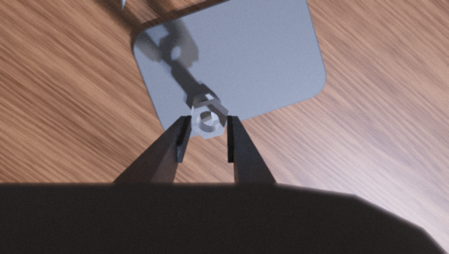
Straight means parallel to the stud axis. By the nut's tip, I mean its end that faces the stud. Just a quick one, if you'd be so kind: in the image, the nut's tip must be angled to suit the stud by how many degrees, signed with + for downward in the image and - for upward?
+7°
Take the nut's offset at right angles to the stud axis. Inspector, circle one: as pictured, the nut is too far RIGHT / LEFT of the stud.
Right
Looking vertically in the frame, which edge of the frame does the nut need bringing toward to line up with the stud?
The bottom edge
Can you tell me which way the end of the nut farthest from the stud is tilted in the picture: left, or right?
Left
